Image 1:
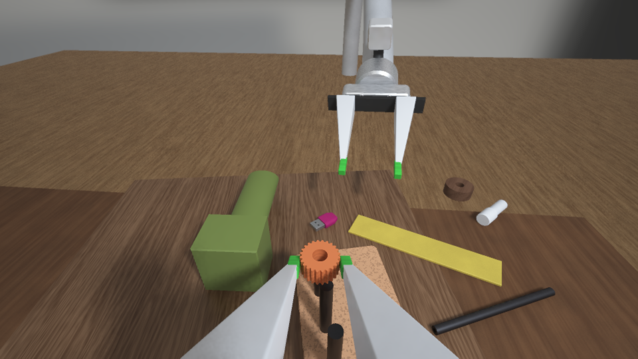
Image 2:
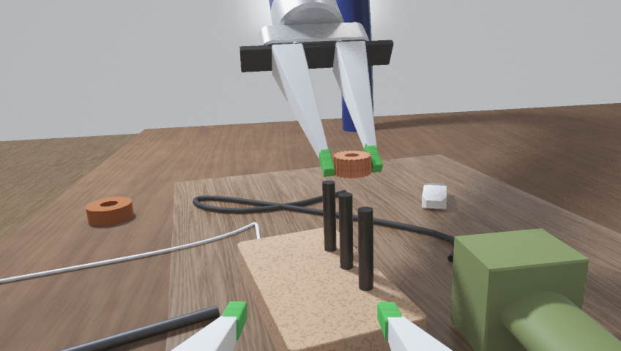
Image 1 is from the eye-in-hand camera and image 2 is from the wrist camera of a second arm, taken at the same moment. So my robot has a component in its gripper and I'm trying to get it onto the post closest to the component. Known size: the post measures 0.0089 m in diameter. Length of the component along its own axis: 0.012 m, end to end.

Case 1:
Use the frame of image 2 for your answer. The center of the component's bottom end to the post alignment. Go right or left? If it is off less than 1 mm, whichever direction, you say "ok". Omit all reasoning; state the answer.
left

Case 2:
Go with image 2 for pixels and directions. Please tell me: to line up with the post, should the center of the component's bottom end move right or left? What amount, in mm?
left, 4.5 mm
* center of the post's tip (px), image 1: (326, 285)
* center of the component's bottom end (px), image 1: (319, 267)
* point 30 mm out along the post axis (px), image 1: (327, 253)
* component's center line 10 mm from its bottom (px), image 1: (320, 256)
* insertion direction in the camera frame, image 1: [0.00, 0.82, 0.57]
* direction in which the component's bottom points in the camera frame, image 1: [0.00, 0.82, 0.57]
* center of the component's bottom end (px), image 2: (352, 173)
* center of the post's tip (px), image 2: (345, 194)
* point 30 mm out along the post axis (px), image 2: (344, 148)
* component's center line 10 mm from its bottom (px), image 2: (351, 157)
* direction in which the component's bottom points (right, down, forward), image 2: [0.04, 0.96, 0.28]
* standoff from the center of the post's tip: 14.4 mm
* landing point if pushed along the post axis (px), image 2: (352, 194)
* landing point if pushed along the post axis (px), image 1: (319, 282)
